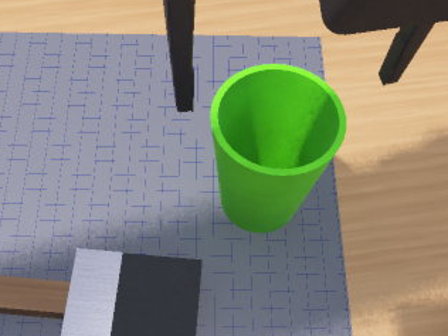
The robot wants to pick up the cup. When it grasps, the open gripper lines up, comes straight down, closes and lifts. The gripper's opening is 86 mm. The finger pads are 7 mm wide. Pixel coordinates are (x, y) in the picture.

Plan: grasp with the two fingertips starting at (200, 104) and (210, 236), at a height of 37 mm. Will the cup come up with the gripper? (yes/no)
no
